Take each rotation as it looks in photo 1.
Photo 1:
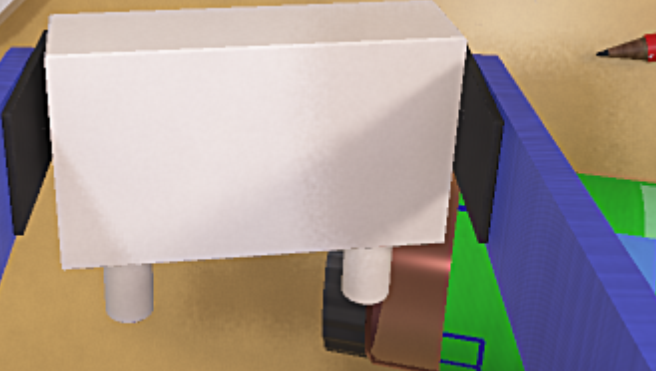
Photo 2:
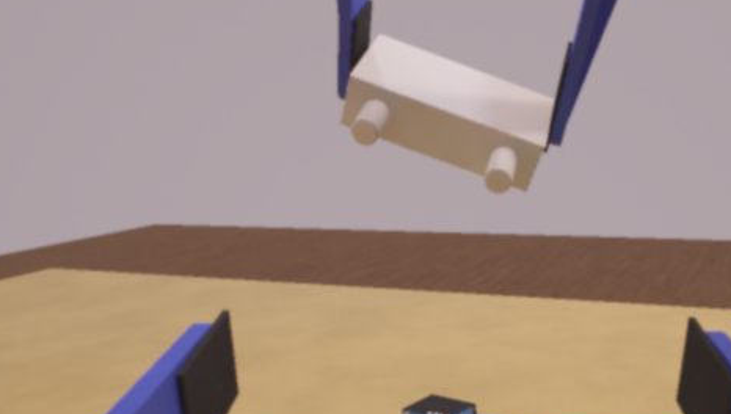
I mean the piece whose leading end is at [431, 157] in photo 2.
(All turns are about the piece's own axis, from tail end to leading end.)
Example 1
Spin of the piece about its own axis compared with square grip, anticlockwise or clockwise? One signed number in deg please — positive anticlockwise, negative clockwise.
9
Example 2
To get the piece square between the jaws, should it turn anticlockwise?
no
